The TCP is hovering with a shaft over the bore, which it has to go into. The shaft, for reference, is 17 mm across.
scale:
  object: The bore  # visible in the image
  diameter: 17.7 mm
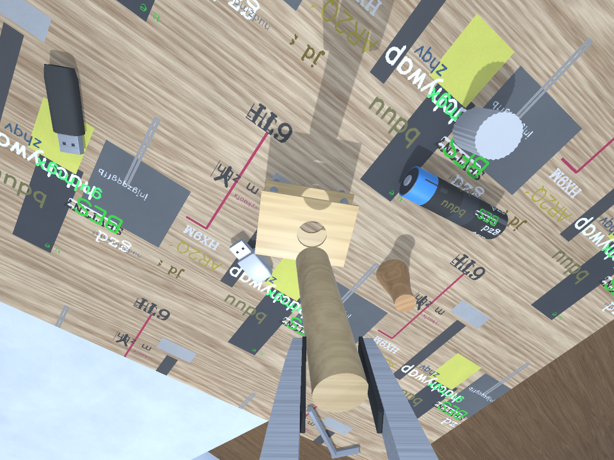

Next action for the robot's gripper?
Tilt the shaft's back end 6° left, pivoting on its tip. Then push it straight in.
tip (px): (312, 261)
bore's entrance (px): (311, 234)
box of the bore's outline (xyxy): [297, 221, 326, 247]
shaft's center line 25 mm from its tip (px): (318, 291)
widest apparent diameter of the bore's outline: 30 px
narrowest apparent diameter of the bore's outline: 26 px
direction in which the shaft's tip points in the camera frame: [-0.10, -0.43, 0.90]
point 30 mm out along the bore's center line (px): (312, 260)
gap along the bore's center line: 30.7 mm
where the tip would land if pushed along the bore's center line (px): (311, 234)
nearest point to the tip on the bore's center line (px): (312, 261)
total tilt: 6°
